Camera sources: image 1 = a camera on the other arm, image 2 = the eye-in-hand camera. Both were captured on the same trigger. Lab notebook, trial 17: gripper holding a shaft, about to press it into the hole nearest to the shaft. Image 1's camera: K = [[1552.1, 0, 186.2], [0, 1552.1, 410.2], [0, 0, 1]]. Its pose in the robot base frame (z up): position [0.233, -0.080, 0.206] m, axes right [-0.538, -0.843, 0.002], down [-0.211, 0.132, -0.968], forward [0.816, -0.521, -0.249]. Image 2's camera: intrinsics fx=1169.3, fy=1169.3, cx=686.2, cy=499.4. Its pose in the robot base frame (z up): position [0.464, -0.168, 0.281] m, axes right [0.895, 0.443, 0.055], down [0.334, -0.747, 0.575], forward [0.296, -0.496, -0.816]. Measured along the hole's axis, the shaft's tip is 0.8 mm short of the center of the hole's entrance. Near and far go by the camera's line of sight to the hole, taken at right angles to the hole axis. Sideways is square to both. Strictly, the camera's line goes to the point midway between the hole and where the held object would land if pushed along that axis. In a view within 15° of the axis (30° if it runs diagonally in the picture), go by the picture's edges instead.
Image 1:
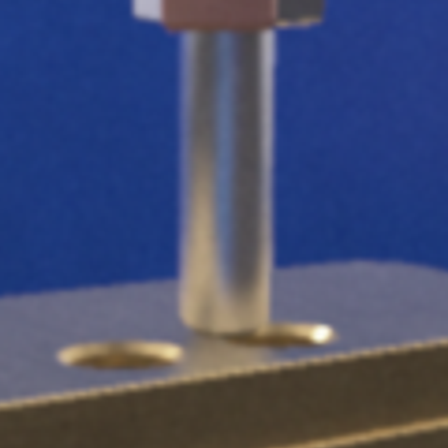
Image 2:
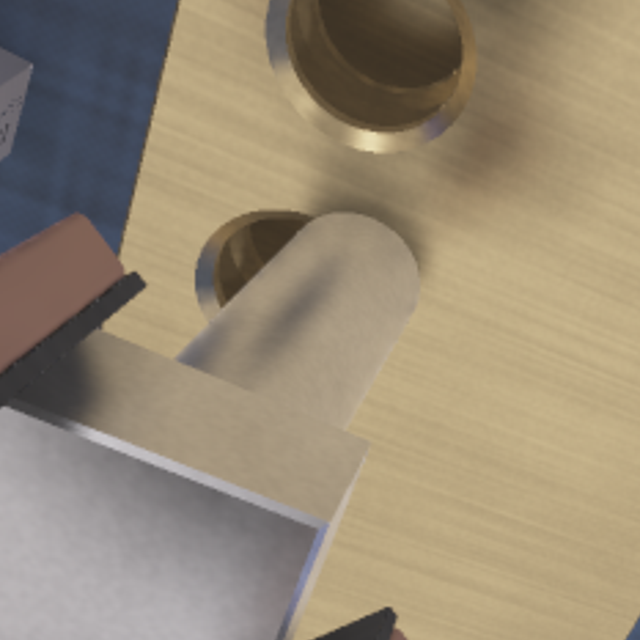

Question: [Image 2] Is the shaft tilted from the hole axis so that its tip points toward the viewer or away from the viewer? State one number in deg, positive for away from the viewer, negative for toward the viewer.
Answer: +3

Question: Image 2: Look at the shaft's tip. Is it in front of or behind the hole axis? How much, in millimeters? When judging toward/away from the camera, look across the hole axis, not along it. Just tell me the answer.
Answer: 7.3 mm in front
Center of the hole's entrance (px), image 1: (276, 335)
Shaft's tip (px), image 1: (225, 329)
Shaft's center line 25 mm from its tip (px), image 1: (226, 192)
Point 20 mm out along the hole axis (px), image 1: (278, 224)
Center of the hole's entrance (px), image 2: (290, 297)
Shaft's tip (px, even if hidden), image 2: (357, 272)
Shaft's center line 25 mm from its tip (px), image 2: (296, 353)
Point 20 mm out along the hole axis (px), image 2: (249, 378)
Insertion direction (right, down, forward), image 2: [-0.06, -0.57, 0.82]
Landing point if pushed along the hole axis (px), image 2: (358, 270)
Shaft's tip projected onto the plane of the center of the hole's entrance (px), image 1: (225, 333)

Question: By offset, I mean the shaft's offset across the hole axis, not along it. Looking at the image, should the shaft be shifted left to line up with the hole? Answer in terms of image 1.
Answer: No

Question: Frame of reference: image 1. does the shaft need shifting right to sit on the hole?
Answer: yes
